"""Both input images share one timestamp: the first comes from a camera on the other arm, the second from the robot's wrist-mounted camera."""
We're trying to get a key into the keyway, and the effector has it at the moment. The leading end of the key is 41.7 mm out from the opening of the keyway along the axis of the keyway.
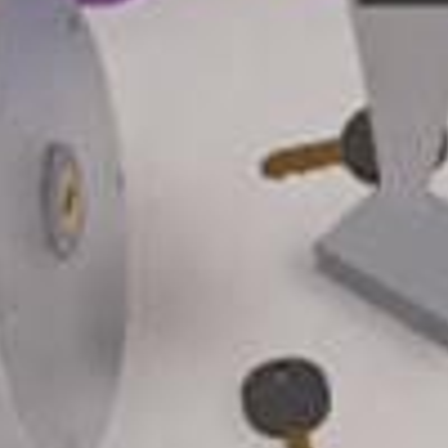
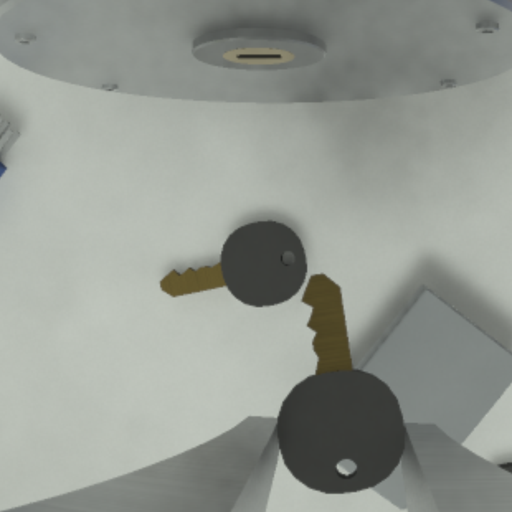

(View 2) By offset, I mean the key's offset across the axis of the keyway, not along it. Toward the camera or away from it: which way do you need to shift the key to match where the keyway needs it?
Toward
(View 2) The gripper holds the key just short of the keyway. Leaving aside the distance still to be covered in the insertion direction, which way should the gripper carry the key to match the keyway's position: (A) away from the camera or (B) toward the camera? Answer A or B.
B
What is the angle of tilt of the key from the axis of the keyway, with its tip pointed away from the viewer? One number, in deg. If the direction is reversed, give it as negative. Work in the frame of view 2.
7
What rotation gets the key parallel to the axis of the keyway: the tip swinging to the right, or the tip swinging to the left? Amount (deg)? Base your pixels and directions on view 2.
right, 8 degrees
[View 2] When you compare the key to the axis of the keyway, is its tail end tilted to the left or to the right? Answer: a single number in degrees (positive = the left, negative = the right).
-8
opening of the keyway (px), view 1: (68, 200)
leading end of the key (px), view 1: (260, 170)
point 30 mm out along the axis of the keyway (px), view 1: (202, 198)
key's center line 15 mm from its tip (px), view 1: (325, 156)
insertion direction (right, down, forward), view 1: [-0.99, -0.01, 0.12]
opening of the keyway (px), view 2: (258, 56)
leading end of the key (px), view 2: (317, 274)
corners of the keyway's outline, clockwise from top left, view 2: (235, 54), (280, 53), (281, 57), (238, 58)
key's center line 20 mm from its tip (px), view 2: (333, 377)
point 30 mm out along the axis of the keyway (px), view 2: (257, 213)
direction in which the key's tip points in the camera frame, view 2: [-0.15, -0.97, 0.19]
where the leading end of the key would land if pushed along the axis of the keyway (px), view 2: (317, 58)
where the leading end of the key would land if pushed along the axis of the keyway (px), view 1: (80, 173)
